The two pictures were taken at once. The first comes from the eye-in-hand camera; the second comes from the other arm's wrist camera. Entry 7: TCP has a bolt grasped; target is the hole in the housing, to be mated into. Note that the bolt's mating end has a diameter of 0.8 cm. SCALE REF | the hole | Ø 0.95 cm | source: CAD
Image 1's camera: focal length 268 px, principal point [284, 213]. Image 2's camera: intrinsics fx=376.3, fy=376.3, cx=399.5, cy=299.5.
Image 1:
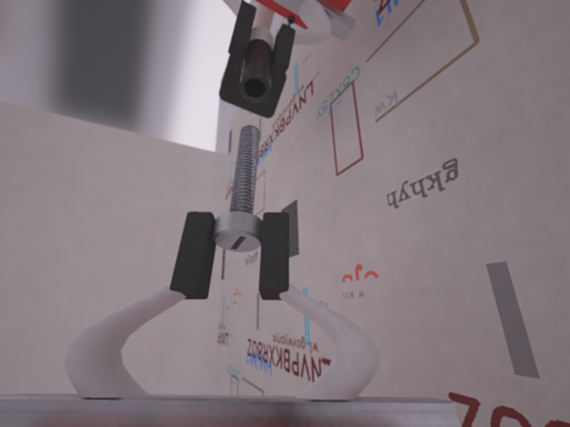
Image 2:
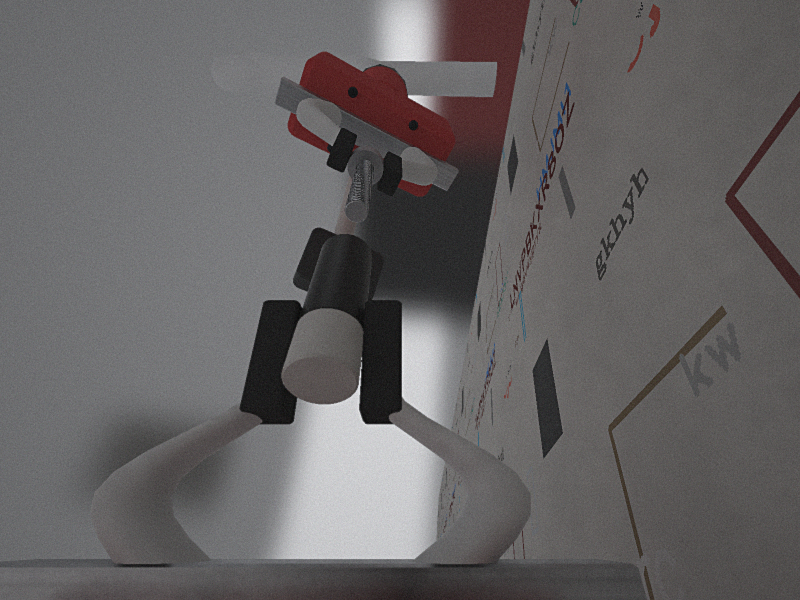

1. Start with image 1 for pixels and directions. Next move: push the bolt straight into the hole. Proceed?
Yes. It's lined up and straight, so slide it straight in.

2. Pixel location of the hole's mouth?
[254, 89]

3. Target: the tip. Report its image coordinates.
[250, 131]

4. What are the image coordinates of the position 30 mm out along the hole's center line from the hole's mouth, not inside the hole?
[249, 135]

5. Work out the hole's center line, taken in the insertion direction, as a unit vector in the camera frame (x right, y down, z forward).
[0.01, -0.85, 0.53]

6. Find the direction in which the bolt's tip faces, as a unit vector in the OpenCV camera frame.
[0.01, -0.85, 0.53]

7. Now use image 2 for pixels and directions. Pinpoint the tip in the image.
[356, 212]

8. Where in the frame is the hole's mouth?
[346, 256]

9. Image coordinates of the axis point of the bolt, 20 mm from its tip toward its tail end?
[361, 189]

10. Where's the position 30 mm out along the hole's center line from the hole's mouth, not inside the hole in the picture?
[356, 209]

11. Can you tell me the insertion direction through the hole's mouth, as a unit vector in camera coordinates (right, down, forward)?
[0.00, 0.62, -0.79]

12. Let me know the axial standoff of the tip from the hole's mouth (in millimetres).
28.0

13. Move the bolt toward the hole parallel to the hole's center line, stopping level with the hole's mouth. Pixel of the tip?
[346, 256]

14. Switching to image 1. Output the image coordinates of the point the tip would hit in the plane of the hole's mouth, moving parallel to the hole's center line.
[254, 89]
